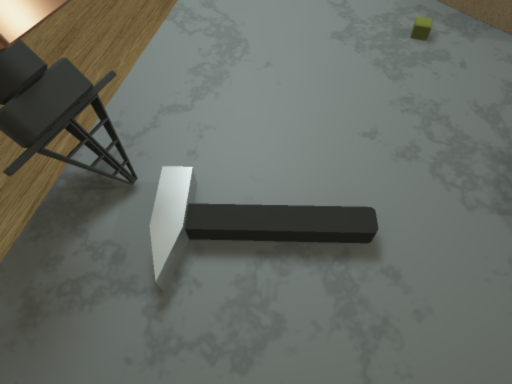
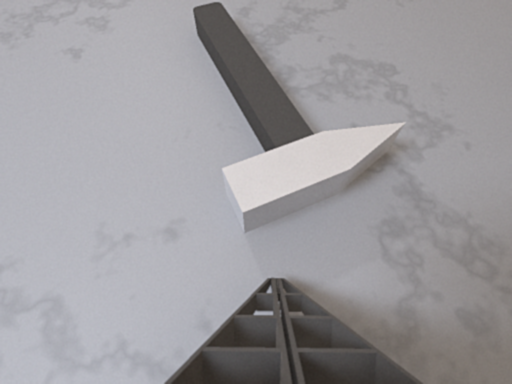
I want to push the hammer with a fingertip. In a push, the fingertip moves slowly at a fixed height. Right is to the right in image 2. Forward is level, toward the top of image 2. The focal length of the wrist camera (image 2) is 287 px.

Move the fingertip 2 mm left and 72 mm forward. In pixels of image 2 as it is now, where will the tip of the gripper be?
[268, 164]

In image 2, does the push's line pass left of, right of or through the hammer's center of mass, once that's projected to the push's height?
Left of it

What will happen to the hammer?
It slides, and turns clockwise by about 30° (seen from above).
